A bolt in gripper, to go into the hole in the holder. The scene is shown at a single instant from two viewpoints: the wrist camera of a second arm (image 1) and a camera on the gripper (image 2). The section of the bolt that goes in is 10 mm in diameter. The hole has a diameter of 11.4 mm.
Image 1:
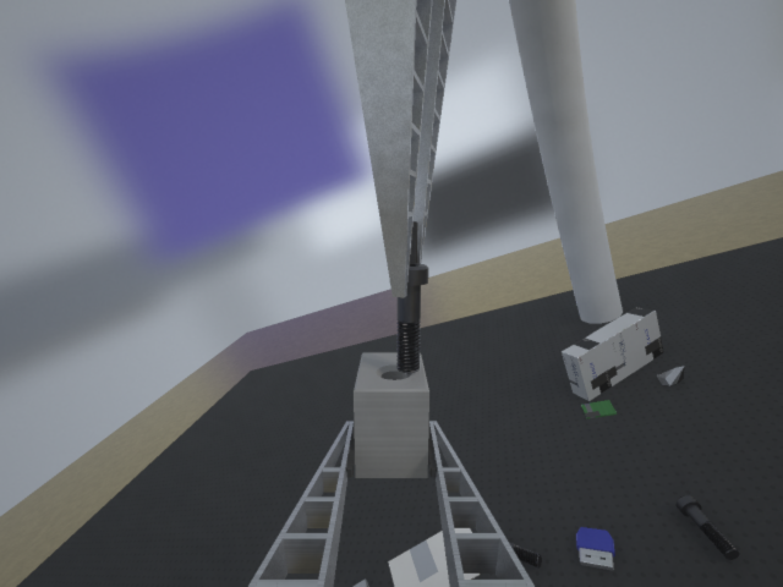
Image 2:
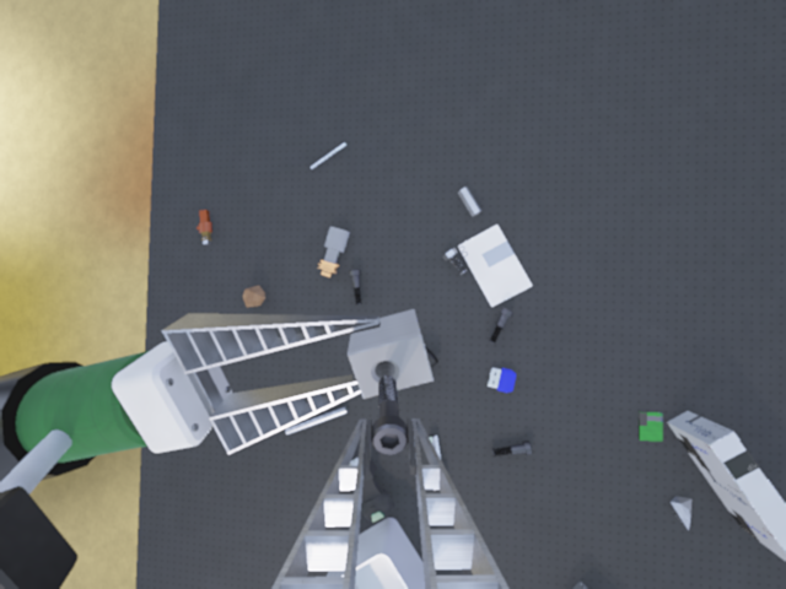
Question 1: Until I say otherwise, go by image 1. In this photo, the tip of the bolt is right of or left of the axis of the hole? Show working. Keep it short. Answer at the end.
Tip at [408, 368], hole at [394, 372]
Gap along the axis ≈ 1.7 mm
Pushed straight in, it lands at [408, 372]
Its miss has a component of 13.9 px right
Scale that way ≈ 2.36 px/mm
Offset = 13.9 / 2.36 = 5.9 mm
Answer: right
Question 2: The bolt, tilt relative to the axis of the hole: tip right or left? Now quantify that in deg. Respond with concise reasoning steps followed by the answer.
Tip at [408, 368]
30 mm back along its center line: [408, 299]
If it were straight, that would be at [408, 299]
The difference has a component of 0.0 px right
At about 2.47 px/mm, that's 0.0 / 2.47 = 0.0 mm
Its tail end leans asin(0.0 / 30) = 0° that way
Answer: 0°
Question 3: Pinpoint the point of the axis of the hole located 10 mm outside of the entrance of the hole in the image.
[394, 349]
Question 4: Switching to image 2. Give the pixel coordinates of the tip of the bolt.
[387, 383]
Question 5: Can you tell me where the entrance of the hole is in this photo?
[385, 372]
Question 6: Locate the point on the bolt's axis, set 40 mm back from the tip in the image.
[389, 434]
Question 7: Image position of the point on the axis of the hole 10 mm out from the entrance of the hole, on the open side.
[385, 382]
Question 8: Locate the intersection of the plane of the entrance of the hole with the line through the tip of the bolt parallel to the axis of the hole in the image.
[387, 381]
